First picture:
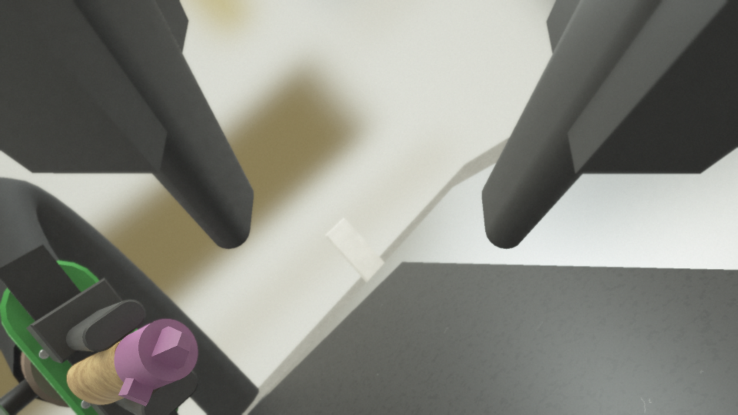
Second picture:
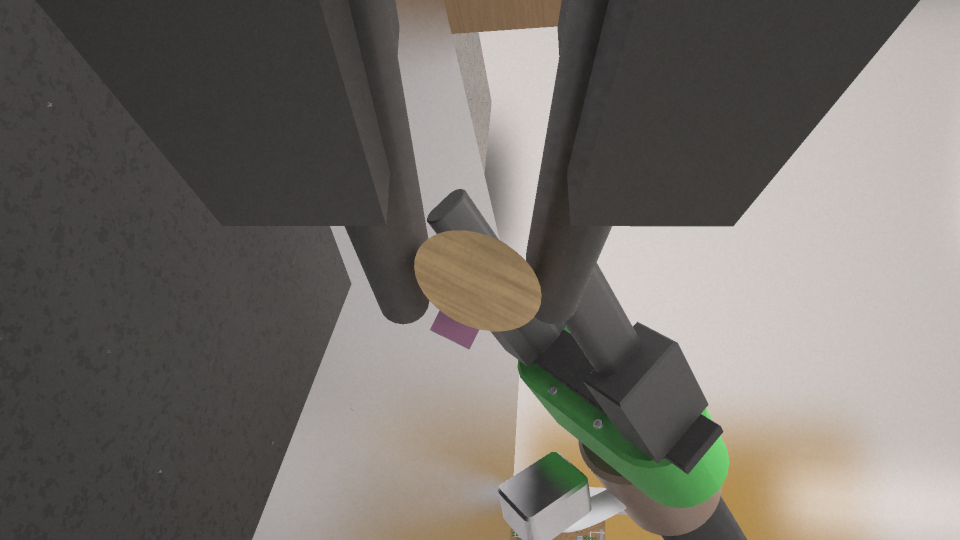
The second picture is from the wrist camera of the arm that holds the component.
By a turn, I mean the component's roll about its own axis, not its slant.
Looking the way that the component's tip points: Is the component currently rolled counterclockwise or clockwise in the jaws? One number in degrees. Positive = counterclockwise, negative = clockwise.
-26.3
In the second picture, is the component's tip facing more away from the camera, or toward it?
Away
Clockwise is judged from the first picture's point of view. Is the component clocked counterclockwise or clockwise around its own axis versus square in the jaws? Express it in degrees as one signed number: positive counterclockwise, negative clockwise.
26.3
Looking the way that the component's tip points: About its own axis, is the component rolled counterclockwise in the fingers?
No
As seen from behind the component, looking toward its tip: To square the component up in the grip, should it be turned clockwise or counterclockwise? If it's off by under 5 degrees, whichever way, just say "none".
Counterclockwise
